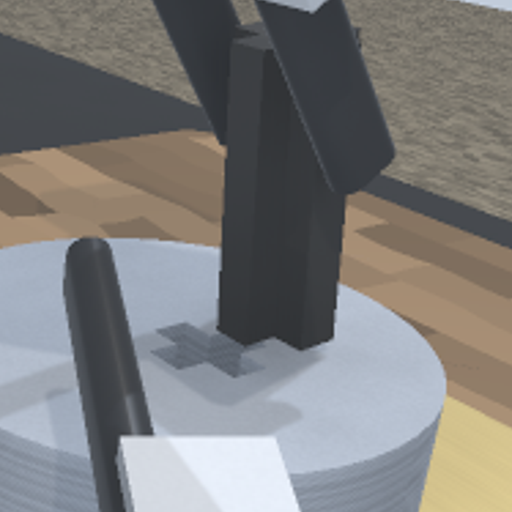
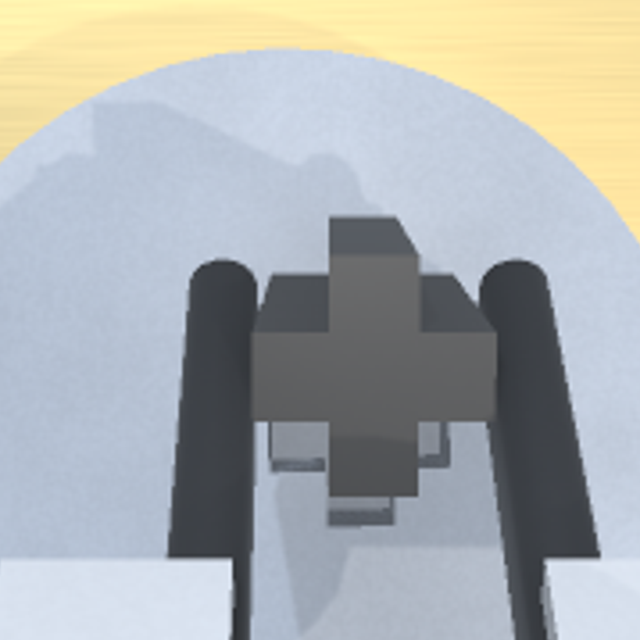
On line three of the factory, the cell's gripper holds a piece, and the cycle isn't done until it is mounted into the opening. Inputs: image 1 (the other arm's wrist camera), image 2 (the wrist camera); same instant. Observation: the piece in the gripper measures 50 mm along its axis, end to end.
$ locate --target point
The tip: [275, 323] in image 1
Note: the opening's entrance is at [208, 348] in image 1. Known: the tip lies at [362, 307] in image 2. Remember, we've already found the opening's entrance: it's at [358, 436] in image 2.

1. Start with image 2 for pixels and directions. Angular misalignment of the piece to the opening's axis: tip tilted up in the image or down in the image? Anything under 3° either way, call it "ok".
up
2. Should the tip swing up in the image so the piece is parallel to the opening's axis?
no
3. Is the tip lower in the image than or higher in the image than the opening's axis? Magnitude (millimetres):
14.1 mm higher
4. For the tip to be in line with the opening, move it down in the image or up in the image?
down
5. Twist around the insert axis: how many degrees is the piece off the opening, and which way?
1.8°, clockwise
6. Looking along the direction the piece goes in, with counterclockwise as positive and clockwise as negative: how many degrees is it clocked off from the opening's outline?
-1.8°
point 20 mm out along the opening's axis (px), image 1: [224, 238]
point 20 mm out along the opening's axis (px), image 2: [364, 453]
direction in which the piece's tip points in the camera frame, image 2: [0.02, -0.13, 0.99]
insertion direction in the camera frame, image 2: [0.01, -0.03, 1.00]
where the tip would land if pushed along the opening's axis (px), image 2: [361, 306]
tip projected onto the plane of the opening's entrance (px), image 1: [273, 334]
